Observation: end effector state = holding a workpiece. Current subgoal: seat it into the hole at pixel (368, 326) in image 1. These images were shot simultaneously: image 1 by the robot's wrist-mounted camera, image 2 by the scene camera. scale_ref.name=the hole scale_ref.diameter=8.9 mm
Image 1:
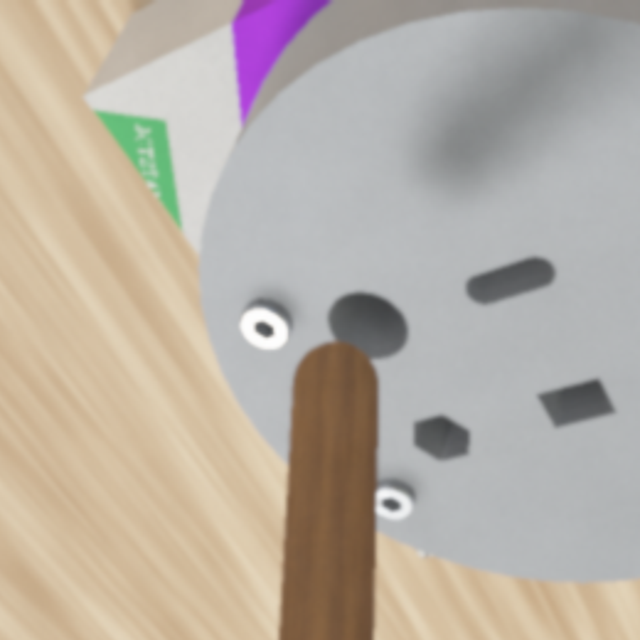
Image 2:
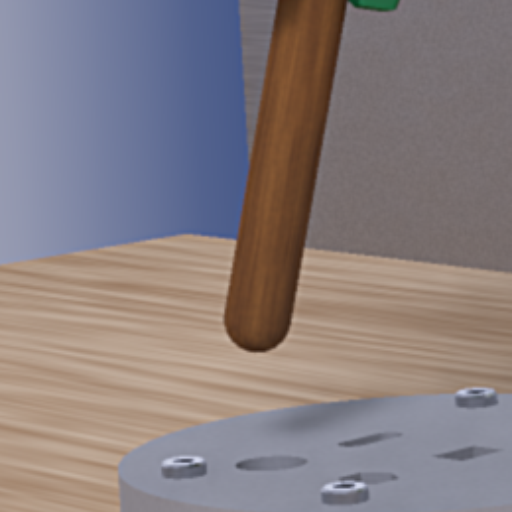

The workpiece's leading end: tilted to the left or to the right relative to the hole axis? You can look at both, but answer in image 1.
Left

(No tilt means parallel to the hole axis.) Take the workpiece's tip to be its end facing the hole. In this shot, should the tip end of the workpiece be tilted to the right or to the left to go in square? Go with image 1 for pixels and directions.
It should be tilted to the right.

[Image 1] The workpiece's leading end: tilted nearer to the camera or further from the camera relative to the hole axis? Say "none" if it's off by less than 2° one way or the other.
Nearer

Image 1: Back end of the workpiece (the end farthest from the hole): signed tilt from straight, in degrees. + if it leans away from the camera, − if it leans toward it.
3°

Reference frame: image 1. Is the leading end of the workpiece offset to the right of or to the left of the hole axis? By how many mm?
Left, 2 mm

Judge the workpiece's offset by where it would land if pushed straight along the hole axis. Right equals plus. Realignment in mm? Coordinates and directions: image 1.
2 mm

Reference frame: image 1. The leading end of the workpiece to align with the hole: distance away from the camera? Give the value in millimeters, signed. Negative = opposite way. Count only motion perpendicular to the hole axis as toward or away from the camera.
7

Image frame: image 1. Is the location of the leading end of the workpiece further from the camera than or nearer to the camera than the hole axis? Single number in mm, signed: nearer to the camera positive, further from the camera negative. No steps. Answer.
7
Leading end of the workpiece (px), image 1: [337, 353]
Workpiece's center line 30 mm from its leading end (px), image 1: [327, 620]
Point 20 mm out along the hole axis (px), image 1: [322, 460]
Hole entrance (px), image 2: [271, 463]
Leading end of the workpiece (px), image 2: [251, 351]
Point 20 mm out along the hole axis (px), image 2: [261, 302]
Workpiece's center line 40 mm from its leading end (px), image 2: [307, 33]
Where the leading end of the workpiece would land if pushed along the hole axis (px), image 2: [258, 452]
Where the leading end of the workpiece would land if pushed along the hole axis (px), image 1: [367, 268]
